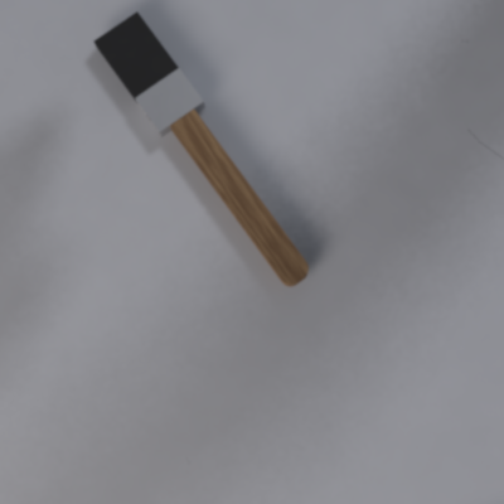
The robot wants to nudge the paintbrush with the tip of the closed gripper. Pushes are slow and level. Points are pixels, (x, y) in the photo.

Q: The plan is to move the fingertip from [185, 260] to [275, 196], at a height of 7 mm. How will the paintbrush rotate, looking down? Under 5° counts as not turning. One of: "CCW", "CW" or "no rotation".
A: CCW

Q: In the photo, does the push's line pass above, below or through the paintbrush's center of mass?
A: Below it

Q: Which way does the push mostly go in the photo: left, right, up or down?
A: right
